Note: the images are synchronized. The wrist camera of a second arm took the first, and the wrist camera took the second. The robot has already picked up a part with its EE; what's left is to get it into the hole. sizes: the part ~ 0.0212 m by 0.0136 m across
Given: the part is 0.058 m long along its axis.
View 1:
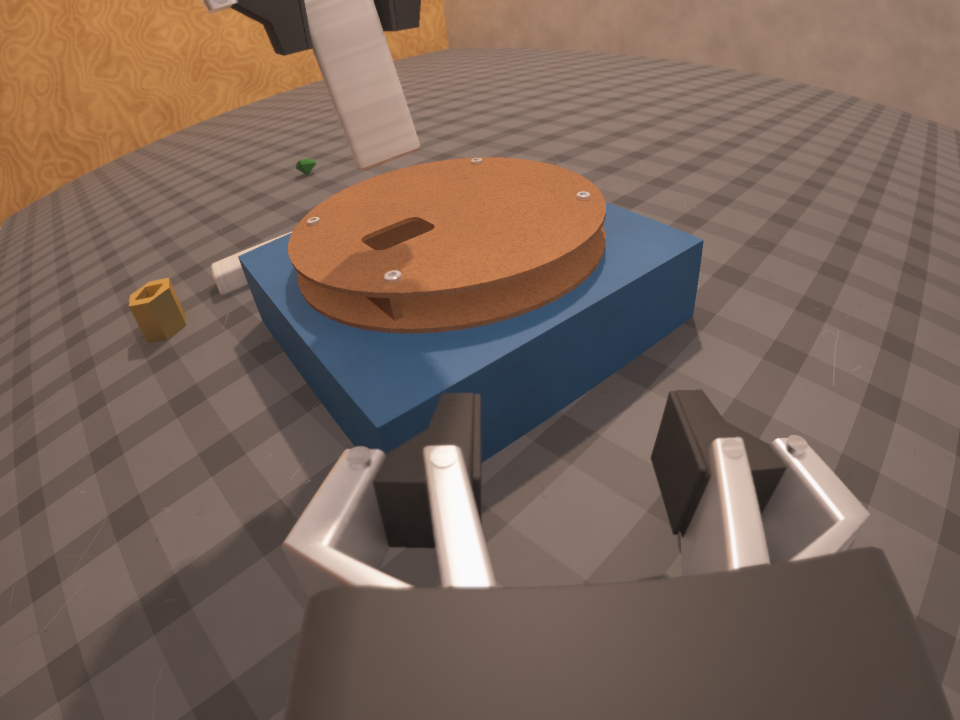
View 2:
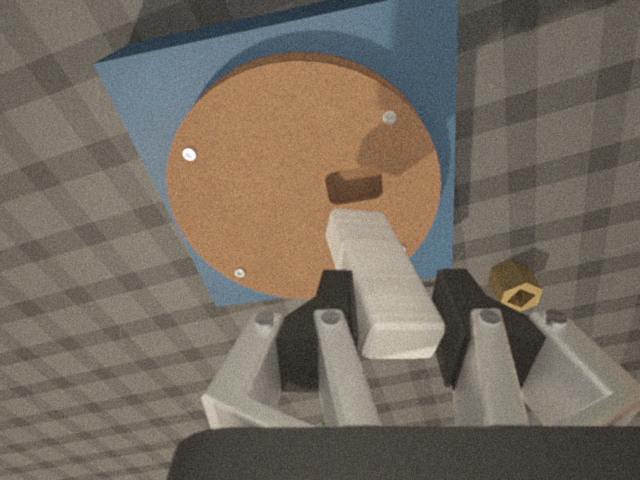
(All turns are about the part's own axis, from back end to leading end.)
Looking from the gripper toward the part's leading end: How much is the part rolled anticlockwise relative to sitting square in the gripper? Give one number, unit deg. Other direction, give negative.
-11
